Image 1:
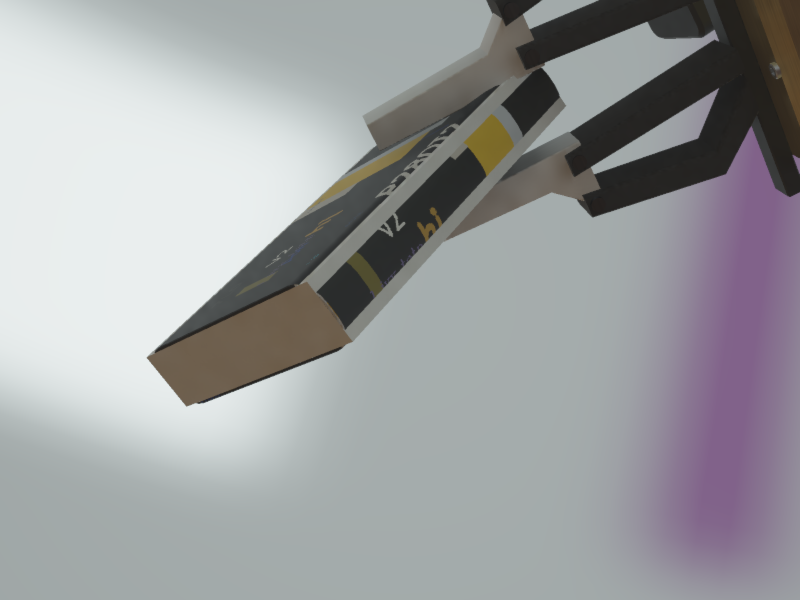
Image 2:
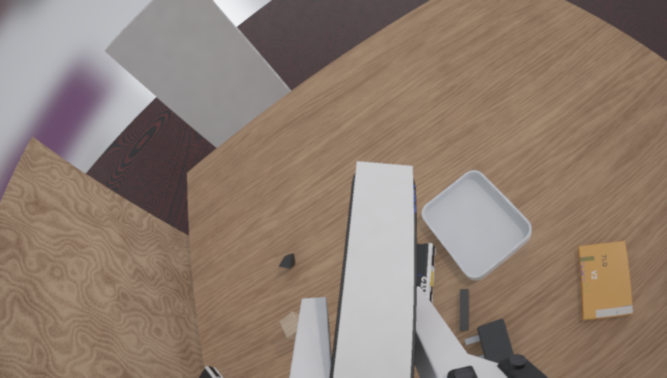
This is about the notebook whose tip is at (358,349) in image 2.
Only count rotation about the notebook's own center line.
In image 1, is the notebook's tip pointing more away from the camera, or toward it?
toward

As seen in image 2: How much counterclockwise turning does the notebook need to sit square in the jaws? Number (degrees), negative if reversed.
12
